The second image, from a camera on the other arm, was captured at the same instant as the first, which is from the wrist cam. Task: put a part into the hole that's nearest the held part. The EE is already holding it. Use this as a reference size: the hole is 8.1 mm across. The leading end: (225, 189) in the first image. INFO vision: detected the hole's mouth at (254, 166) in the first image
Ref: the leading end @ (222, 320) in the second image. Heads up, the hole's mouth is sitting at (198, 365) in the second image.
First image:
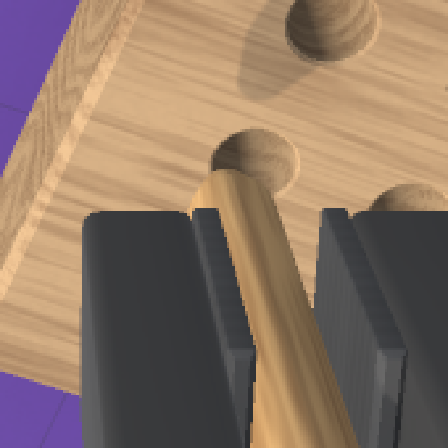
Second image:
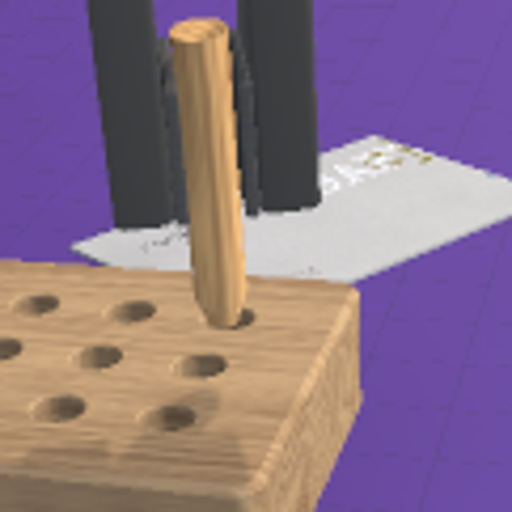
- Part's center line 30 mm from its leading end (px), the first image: (280, 382)
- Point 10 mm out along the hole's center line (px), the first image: (267, 226)
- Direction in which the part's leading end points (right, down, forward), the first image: [0.03, -0.38, 0.93]
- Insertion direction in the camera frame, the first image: [0.05, -0.47, 0.88]
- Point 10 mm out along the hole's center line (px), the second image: (194, 305)
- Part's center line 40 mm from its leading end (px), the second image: (201, 64)
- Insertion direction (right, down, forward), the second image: [0.08, 0.85, 0.51]
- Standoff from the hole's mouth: 8.5 mm
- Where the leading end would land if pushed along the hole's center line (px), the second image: (225, 372)
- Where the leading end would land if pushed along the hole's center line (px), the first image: (216, 139)

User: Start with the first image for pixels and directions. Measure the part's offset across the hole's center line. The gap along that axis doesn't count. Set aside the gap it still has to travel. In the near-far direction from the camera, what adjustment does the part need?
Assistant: Move it farther from the camera.

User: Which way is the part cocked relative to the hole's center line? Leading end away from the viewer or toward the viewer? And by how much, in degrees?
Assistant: Away, 5.7°

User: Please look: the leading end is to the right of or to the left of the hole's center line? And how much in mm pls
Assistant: Left, 3.1 mm

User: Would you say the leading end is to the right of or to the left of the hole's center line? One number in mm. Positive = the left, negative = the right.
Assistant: 3.1

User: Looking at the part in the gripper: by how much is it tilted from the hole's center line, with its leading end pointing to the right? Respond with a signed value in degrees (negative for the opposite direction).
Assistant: -3.1

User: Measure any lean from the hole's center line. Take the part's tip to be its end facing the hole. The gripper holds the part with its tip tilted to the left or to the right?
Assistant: The tip is tilted to the left.

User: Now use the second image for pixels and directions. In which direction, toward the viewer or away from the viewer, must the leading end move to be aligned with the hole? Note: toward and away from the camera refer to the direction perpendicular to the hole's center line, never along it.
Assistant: Away

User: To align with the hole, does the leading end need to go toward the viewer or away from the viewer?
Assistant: Away
